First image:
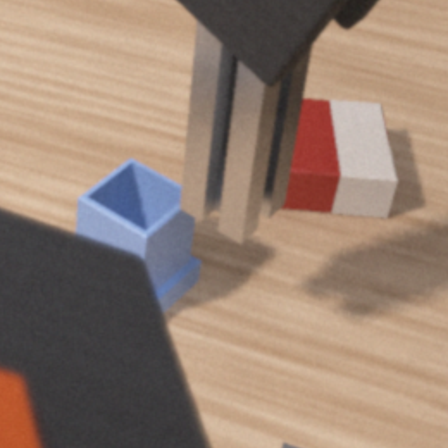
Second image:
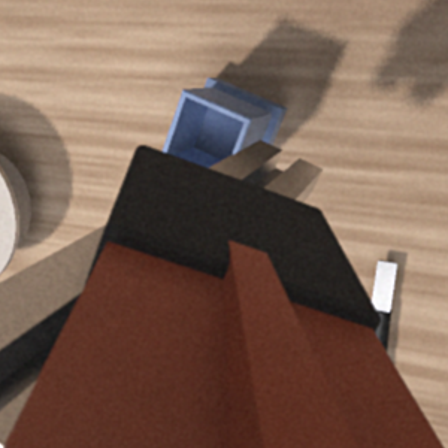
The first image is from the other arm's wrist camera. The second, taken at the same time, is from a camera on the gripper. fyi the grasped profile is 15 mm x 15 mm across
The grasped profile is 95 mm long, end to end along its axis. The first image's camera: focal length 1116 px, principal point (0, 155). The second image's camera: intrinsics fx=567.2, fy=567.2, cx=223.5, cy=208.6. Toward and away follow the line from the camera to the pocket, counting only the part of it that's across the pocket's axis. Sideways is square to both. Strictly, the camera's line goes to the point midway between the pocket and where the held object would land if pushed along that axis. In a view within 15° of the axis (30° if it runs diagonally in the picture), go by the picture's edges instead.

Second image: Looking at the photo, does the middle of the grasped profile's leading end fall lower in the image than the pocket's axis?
Yes

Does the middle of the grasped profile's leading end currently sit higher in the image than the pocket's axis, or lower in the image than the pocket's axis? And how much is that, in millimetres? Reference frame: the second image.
Lower, 17 mm

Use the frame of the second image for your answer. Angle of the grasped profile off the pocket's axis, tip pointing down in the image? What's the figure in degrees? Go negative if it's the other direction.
-2

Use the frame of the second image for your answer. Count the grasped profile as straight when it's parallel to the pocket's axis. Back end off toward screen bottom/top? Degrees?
Toward screen bottom, 2°

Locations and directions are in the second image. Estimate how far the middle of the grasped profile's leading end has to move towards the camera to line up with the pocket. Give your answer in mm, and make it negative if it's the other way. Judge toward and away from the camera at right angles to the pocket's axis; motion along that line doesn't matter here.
-15

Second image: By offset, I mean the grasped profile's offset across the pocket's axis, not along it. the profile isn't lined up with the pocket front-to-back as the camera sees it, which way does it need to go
back, away from the camera

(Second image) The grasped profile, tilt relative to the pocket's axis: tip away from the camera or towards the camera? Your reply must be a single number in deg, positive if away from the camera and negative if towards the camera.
-2

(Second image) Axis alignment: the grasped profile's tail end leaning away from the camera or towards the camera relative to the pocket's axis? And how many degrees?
Away, 2°

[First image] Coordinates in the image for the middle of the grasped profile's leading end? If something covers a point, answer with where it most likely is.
(232, 206)

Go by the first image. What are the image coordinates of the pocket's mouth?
(138, 195)

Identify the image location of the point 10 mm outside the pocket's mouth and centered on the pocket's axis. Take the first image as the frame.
(141, 160)

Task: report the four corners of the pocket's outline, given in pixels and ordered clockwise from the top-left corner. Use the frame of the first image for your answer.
(86, 196), (132, 162), (190, 193), (145, 231)

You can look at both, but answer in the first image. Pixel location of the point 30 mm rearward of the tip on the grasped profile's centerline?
(247, 90)

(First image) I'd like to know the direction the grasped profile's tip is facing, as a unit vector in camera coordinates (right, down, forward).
[0.04, 0.75, 0.66]

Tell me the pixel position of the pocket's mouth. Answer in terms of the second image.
(203, 140)

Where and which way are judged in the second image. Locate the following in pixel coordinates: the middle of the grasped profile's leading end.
(277, 184)

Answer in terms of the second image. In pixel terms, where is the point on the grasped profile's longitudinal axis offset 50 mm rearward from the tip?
(189, 264)

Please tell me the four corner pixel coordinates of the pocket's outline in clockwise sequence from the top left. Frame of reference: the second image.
(185, 96), (244, 122), (221, 183), (165, 156)

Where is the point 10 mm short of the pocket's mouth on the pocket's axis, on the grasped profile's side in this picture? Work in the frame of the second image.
(188, 144)

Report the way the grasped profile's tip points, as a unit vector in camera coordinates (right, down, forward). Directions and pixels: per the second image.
[0.33, -0.26, 0.90]

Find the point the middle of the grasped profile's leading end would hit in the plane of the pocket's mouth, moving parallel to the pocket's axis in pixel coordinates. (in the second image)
(287, 176)

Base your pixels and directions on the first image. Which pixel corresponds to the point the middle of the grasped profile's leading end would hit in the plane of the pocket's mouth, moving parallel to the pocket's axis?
(225, 243)
